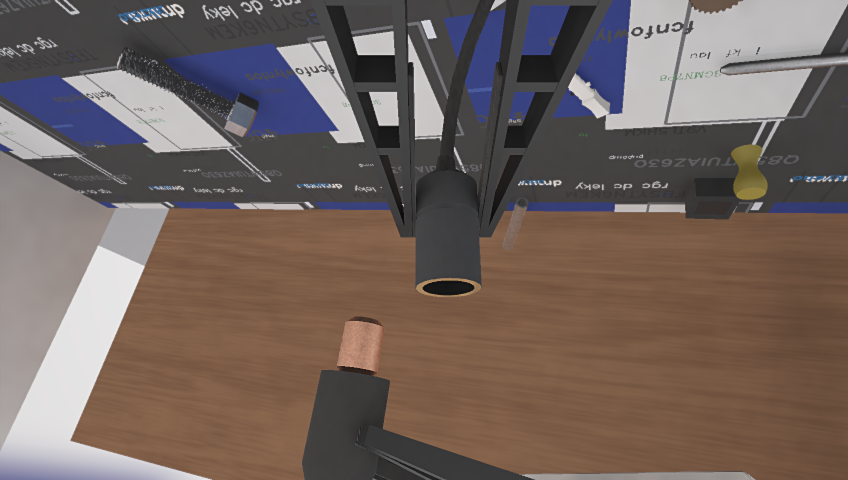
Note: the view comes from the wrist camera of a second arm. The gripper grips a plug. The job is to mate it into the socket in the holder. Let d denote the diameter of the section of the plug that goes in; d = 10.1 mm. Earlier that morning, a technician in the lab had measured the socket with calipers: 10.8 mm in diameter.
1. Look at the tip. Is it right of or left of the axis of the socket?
left

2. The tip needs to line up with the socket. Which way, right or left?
right

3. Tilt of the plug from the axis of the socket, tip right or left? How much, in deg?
right, 8 deg

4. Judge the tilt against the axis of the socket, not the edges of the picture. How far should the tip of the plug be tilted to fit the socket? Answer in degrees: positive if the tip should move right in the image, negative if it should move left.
-8°

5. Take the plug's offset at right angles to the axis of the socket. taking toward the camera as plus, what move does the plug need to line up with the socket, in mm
+27 mm

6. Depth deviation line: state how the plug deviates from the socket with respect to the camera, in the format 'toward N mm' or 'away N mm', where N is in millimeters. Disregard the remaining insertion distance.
away 27 mm

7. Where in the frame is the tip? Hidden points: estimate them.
(366, 320)

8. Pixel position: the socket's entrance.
(448, 288)

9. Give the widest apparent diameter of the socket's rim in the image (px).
52 px

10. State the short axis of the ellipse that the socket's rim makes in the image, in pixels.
15 px

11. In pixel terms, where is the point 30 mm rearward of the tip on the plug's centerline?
(342, 446)

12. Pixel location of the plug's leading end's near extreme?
(365, 317)

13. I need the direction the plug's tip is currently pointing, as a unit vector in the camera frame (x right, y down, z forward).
[0.13, -0.92, 0.37]

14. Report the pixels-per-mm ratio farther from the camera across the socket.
1.5

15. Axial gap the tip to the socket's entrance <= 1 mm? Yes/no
yes

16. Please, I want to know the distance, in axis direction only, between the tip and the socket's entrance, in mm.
1 mm

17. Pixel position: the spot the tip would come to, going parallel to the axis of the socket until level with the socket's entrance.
(366, 317)
